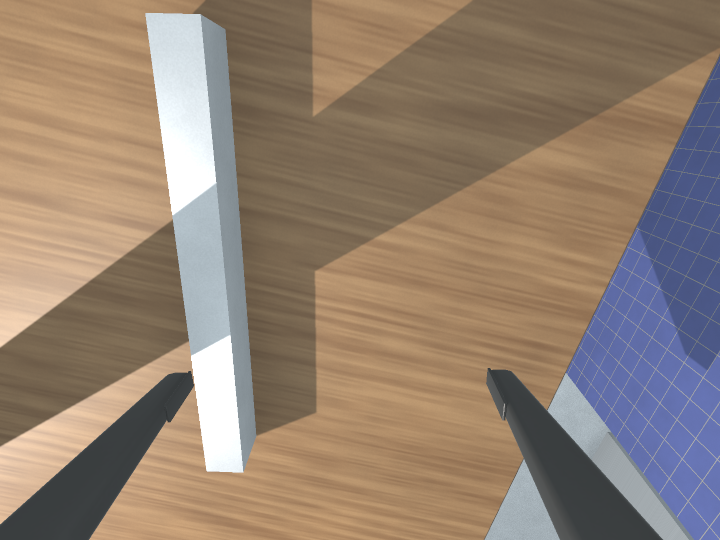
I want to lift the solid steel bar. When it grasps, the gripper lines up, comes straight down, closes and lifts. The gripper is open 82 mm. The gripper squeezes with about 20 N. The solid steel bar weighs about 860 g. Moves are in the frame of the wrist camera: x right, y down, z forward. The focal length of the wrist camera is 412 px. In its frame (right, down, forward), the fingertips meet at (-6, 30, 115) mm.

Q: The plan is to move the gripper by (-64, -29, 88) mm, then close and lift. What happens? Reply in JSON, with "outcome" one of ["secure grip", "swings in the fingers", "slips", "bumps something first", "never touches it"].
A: {"outcome": "secure grip"}

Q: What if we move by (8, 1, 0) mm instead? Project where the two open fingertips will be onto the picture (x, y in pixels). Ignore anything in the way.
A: (221, 381) and (515, 378)
